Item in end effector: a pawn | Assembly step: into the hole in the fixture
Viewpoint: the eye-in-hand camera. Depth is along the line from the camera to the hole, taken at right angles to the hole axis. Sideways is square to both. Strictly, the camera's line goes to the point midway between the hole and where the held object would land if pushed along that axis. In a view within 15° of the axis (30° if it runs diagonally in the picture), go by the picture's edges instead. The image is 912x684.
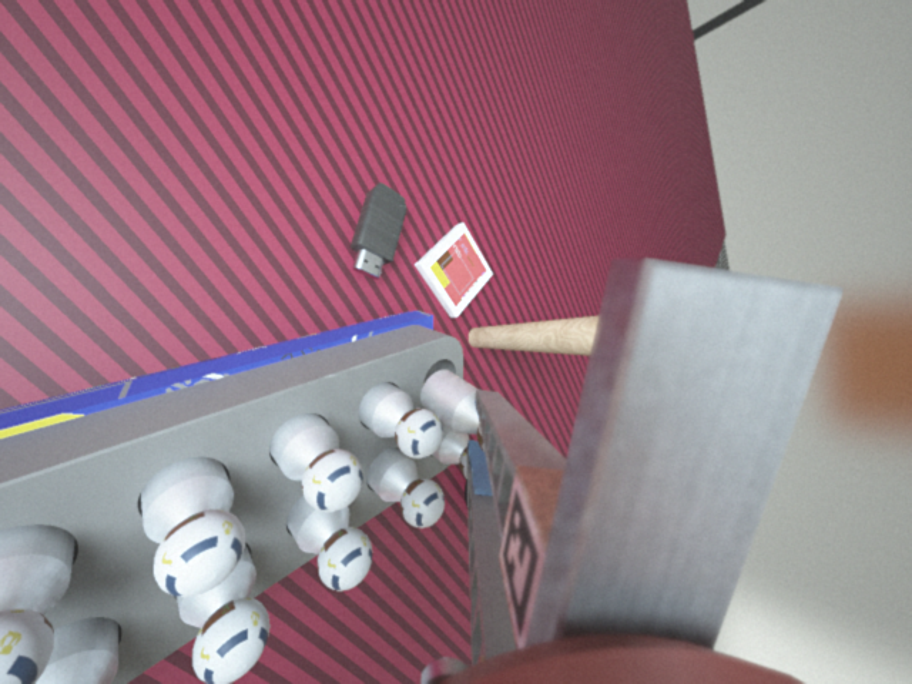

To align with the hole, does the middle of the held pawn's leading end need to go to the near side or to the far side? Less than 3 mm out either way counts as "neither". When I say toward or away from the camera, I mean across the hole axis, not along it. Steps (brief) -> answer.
Leading end at (437, 388), hole at (440, 380)
Gap along the axis ≈ 7.2 mm
Pushed straight in, it lands at (426, 383)
Its miss has a component of 11.2 px to the near side
Scale that way ≈ 1.53 px/mm
Offset = 11.2 / 1.53 = 7.3 mm
Answer: Far side
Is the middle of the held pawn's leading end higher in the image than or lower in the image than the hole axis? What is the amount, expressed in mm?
Lower, 4.0 mm
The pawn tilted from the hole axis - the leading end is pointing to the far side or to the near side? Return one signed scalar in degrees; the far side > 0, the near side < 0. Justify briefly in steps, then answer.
Leading end at (437, 388)
20 mm back along its center line: (470, 413)
If it were straight, that would be at (471, 407)
The difference has a component of 1.9 px to the far side
At about 1.53 px/mm, that's 1.9 / 1.53 = 1.2 mm
Its rear end leans asin(1.2 / 20) = 3° that way, so its leading end points to the near side
Answer: -3
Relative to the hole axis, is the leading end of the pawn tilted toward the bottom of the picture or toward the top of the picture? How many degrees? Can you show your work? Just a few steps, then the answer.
Leading end at (437, 388)
20 mm back along its center line: (470, 413)
If it were straight, that would be at (471, 407)
The difference has a component of 5.7 px toward the bottom of the picture
At about 2.66 px/mm, that's 5.7 / 2.66 = 2.1 mm
Its rear end leans asin(2.1 / 20) = 6° that way, so its leading end points toward the top of the picture
Answer: Up, 6°
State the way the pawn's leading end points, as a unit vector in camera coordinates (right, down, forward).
[-0.67, -0.35, 0.65]
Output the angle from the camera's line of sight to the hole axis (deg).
48°
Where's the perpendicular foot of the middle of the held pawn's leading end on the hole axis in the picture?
(451, 385)
